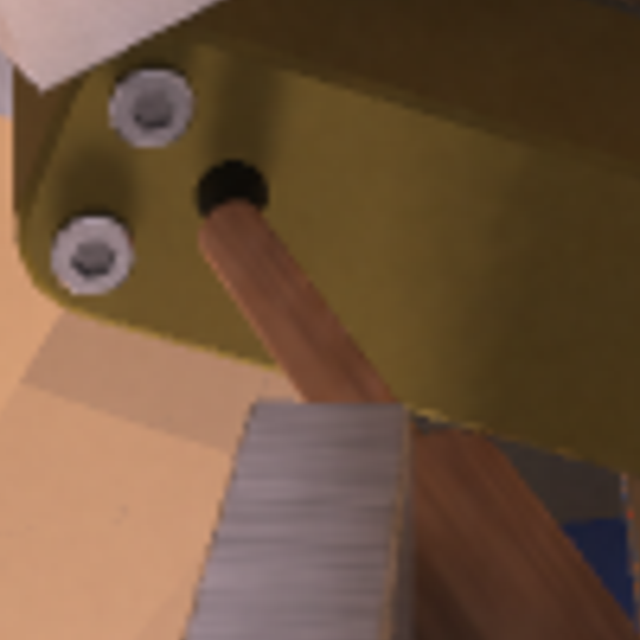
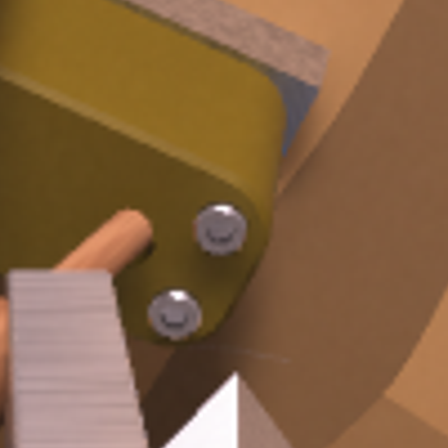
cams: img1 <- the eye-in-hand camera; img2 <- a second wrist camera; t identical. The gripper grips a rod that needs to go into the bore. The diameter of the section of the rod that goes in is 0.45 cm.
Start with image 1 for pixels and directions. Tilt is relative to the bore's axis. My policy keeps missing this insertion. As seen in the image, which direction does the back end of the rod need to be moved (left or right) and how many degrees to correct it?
Left, 15 degrees

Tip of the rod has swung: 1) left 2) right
1

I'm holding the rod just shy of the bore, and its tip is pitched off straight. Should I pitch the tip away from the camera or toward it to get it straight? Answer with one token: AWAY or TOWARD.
AWAY

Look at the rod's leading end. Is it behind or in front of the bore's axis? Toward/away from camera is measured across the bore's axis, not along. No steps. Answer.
Behind

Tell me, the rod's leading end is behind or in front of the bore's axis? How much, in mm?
Behind, 2.0 mm
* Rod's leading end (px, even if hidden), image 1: (229, 229)
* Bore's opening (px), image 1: (231, 194)
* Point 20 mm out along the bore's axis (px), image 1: (259, 352)
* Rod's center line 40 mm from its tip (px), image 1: (488, 597)
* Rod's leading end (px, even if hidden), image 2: (132, 229)
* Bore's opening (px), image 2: (130, 244)
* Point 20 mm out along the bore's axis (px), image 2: (105, 336)
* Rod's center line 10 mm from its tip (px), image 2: (94, 263)
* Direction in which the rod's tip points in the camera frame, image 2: [0.44, -0.42, 0.79]
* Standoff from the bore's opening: 0.6 mm
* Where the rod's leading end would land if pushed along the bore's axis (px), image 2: (133, 226)
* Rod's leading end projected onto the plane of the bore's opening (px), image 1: (228, 224)
